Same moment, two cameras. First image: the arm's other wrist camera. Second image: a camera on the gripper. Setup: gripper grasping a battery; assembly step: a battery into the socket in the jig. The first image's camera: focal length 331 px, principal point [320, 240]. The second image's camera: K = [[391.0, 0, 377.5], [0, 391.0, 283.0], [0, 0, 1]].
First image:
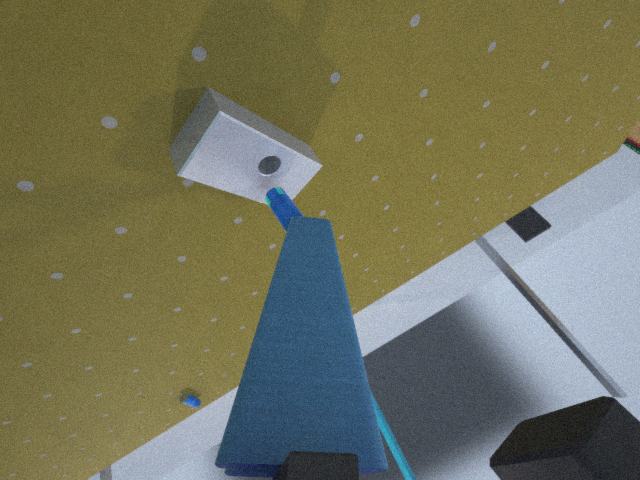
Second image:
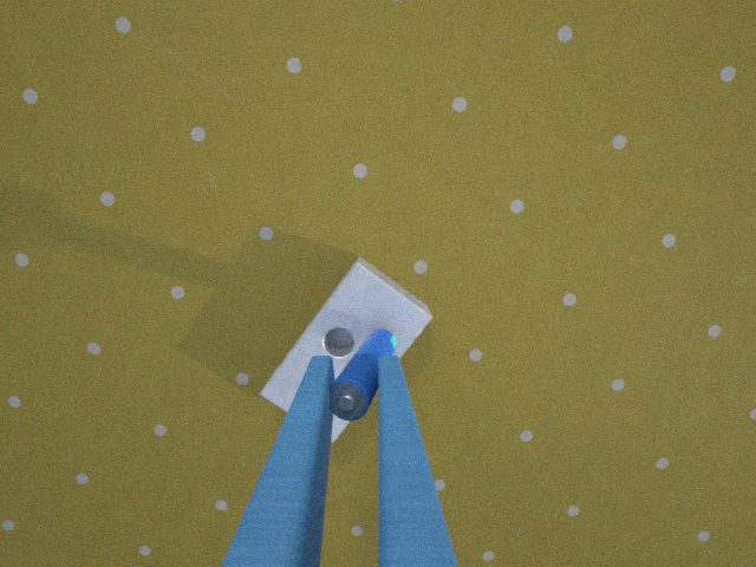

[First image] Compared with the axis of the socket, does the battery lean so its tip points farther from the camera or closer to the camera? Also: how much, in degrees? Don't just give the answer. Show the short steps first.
Tip at [275, 195]
10 mm back along its center line: [282, 206]
If it were straight, that would be at [282, 210]
The difference has a component of 2.3 px closer to the camera
At about 1.32 px/mm, that's 2.3 / 1.32 = 1.7 mm
Its rear end leans asin(1.7 / 10) = 10° that way, so its tip points farther from the camera
Answer: farther, 10°

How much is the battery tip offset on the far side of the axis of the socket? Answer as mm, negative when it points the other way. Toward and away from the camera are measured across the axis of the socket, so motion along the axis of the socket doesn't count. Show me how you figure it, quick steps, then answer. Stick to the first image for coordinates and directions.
The first image: tip at [275, 195], socket at [269, 166]
The second image: tip at [382, 343], socket at [339, 342]
Let g be the gap along the axis, d the offset away from the first image's camera, and s the offset to the right in the first image
s ≈ -4.5 mm
In the first image it looks 13.7 mm out along the axis: 0.7 g + 0.72 d + 0.01 s = 13.7
In the second image it looks -4.0 mm out along the axis: 0.34 g - 0.6 d - 0.73 s = -4.0
Solving: g = 4.5 mm, d = 14.7 mm
Answer: +14.7

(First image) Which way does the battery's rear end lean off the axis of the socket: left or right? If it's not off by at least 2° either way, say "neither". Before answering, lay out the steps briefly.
Tip at [275, 195]
10 mm back along its center line: [282, 206]
If it were straight, that would be at [282, 210]
The difference has a component of 1.9 px right
At about 2.1 px/mm, that's 1.9 / 2.1 = 0.9 mm
Its rear end leans asin(0.9 / 10) = 5° that way, so its tip points left
Answer: right
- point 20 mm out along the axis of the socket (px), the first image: [285, 195]
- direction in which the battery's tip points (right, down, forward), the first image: [-0.46, -0.61, 0.65]
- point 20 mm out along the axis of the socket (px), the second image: [332, 364]
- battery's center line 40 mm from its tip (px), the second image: [351, 393]
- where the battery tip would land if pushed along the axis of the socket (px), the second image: [381, 338]
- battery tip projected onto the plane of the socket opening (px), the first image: [271, 189]

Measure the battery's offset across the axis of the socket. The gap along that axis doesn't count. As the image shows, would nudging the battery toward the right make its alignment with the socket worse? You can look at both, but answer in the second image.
Yes

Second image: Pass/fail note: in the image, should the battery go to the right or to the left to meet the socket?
To the left

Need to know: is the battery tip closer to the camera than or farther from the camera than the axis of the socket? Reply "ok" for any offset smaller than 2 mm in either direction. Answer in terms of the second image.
closer

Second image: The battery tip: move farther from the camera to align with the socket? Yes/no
yes
